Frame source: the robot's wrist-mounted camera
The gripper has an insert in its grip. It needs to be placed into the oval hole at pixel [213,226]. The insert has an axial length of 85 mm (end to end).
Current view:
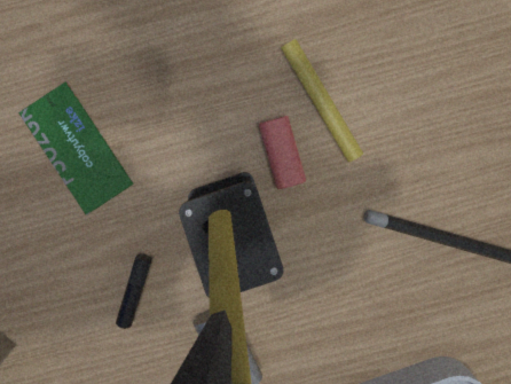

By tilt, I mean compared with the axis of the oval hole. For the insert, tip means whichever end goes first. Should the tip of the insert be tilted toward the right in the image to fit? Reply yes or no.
yes
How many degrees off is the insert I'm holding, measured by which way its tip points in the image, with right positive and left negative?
-7°
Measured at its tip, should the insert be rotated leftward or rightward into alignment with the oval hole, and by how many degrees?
Rightward, 7°
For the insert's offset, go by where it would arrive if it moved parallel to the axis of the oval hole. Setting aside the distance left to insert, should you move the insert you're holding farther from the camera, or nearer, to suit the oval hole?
Farther
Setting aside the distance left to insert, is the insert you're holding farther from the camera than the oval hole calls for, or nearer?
Nearer
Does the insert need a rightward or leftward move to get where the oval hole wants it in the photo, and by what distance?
Leftward, 2.3 mm
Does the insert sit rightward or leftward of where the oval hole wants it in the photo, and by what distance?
Rightward, 2.3 mm
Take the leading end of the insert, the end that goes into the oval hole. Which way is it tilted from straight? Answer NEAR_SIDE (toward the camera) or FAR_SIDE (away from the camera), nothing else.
NEAR_SIDE
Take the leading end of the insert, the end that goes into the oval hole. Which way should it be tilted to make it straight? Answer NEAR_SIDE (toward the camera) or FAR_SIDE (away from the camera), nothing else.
FAR_SIDE
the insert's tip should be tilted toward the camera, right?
no
